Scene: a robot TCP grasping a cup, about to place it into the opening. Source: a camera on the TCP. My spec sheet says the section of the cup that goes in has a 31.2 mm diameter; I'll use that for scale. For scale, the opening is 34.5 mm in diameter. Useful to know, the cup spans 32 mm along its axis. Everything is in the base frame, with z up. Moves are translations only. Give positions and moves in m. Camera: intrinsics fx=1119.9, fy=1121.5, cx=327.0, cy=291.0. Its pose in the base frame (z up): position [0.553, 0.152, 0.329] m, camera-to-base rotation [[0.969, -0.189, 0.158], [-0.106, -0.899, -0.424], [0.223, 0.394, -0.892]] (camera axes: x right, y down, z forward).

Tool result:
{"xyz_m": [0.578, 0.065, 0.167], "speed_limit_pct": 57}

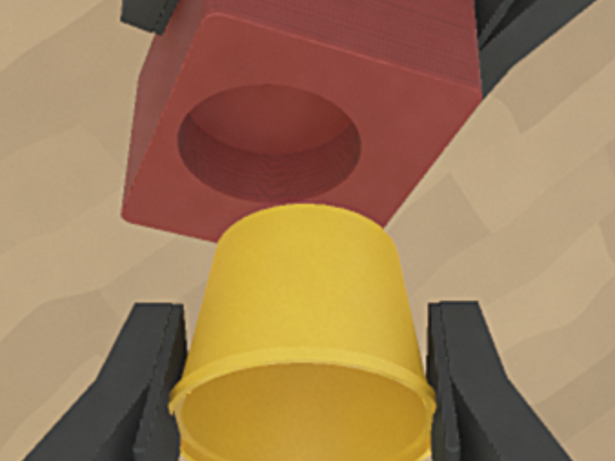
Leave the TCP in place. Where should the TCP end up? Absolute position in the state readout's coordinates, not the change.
[0.578, 0.065, 0.167]
